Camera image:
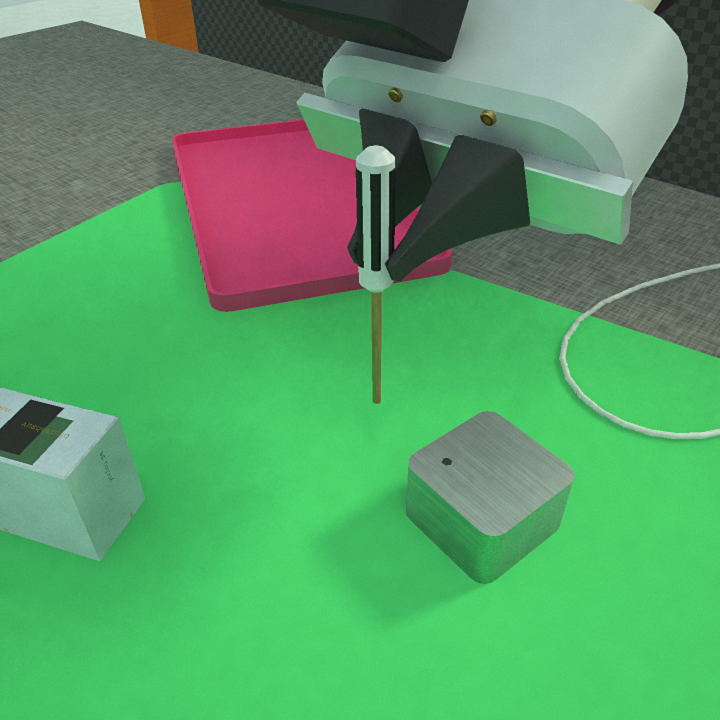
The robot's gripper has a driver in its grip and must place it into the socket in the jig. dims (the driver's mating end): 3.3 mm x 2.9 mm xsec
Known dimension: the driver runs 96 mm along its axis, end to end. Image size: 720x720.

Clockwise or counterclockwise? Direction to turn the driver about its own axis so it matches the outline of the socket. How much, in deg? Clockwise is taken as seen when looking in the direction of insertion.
Unclear from this view: somewhere between 37.0° clockwise and 4.0° clockwise. I'd look again from closer, or from another side.
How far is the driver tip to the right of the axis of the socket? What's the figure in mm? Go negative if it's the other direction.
-26
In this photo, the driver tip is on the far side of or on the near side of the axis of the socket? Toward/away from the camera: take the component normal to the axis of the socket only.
Far side
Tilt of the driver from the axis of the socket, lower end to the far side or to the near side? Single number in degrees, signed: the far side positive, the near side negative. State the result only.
-1.0
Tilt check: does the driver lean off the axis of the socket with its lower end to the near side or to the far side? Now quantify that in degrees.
Near side, 1.0°
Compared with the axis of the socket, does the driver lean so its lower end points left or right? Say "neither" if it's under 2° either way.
neither
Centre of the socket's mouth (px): (446, 461)
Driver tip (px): (376, 401)
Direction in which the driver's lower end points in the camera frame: [0.02, 0.78, 0.62]
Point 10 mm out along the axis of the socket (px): (449, 441)
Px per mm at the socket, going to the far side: 2.2
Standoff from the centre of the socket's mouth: 4 mm
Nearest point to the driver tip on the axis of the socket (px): (447, 454)
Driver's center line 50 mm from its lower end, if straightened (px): (378, 289)
